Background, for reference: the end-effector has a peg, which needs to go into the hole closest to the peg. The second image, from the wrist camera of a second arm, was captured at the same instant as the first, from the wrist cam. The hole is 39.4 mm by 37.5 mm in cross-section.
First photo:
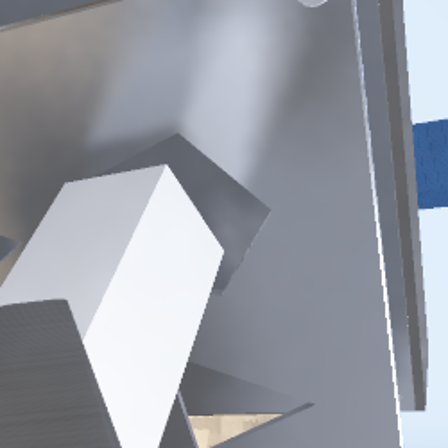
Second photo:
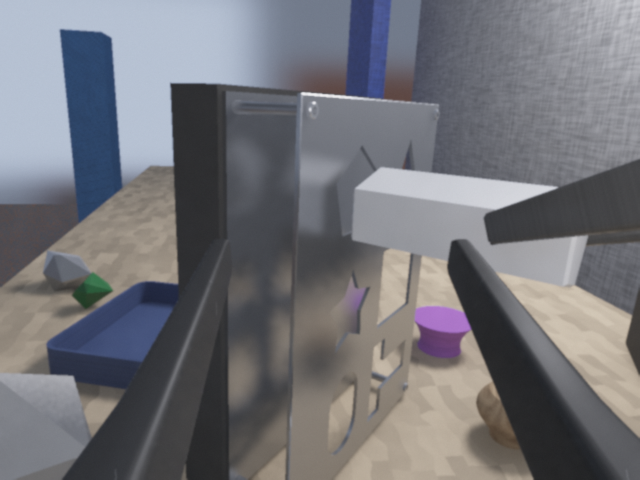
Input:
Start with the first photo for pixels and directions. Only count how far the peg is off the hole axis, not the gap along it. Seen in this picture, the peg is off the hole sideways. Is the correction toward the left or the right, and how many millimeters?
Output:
Toward the right, 5.7 mm
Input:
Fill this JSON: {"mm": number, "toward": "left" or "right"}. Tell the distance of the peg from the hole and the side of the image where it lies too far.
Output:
{"mm": 5.7, "toward": "left"}
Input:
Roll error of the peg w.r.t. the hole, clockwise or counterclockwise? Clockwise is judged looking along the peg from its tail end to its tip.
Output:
clockwise
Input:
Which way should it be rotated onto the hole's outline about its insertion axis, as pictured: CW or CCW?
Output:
CCW
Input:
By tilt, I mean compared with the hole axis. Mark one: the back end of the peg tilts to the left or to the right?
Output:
left
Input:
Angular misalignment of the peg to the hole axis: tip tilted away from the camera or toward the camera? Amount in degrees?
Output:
3.3 deg away
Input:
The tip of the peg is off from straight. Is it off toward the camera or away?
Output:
away
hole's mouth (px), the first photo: (171, 223)
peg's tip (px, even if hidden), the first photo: (136, 235)
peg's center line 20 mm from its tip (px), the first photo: (109, 292)
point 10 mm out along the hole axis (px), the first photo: (160, 252)
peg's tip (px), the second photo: (369, 208)
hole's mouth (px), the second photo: (358, 193)
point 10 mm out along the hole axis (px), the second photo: (379, 196)
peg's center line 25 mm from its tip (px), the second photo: (424, 218)
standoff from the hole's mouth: 7.1 mm
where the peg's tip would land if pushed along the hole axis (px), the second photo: (355, 206)
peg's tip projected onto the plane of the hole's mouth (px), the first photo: (144, 215)
